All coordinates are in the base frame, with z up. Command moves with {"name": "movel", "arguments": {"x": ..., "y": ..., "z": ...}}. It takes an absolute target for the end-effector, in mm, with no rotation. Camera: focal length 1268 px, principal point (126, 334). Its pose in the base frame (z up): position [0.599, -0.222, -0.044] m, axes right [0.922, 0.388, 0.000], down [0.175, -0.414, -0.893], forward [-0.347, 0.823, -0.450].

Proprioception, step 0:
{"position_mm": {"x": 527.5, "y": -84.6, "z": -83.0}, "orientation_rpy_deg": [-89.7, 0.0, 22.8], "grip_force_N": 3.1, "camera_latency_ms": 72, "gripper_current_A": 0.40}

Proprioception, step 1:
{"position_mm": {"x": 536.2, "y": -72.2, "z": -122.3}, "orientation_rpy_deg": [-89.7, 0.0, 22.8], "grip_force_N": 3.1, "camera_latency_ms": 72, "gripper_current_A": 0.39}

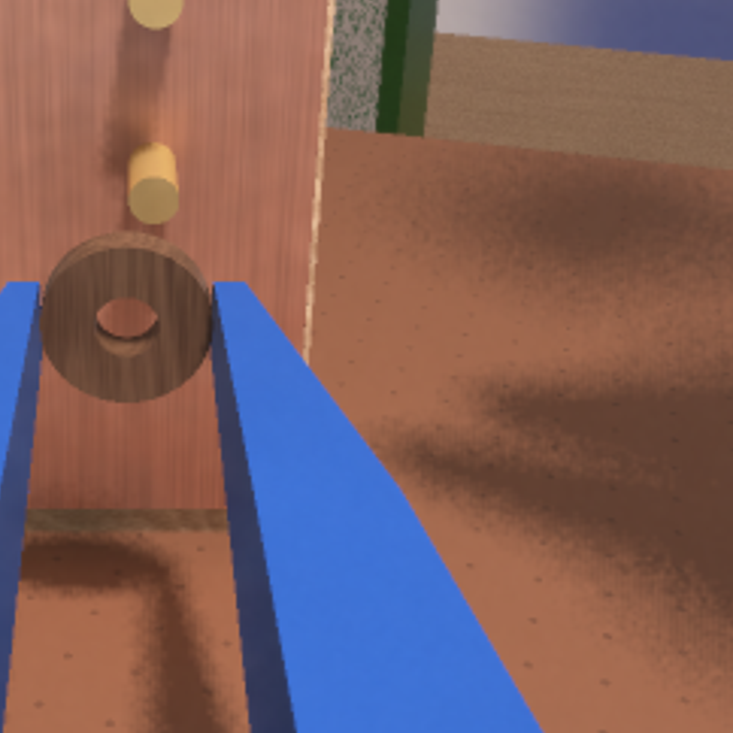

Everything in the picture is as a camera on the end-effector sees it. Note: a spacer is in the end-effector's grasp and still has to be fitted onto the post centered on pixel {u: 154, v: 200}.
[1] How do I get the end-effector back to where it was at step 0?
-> {"name": "movel", "arguments": {"x": 527.5, "y": -84.6, "z": -83.0}}
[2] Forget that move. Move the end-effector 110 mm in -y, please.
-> {"name": "movel", "arguments": {"x": 536.2, "y": -182.2, "z": -122.3}}
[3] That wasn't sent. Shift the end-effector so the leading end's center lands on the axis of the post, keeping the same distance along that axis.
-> {"name": "movel", "arguments": {"x": 540.0, "y": -70.6, "z": -112.5}}
